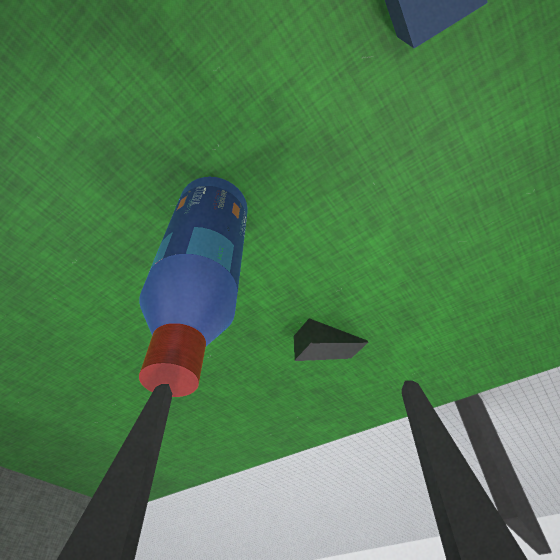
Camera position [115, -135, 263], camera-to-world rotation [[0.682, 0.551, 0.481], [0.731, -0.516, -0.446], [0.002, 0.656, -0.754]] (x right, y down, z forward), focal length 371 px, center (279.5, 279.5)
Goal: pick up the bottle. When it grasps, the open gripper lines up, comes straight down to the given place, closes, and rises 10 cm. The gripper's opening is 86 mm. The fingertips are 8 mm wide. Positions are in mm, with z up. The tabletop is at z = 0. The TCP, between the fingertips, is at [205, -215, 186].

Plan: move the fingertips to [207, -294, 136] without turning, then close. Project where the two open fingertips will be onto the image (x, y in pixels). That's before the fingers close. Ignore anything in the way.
[109, 367] and [260, 365]

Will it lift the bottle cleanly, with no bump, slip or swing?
No.
